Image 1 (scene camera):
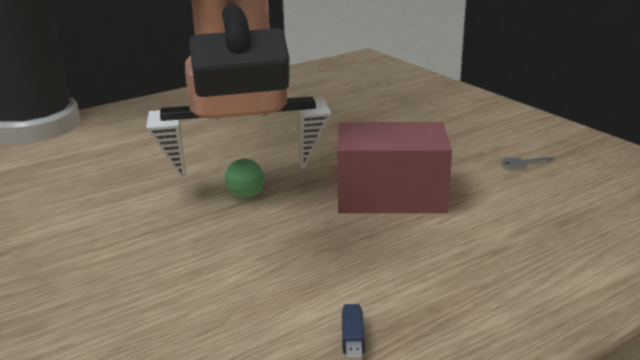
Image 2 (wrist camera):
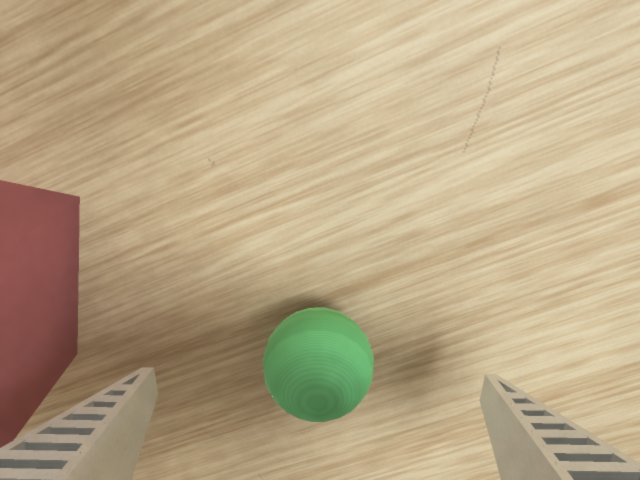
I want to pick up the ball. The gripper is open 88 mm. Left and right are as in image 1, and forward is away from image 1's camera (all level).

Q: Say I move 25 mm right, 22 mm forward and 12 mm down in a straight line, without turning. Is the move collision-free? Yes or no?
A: No
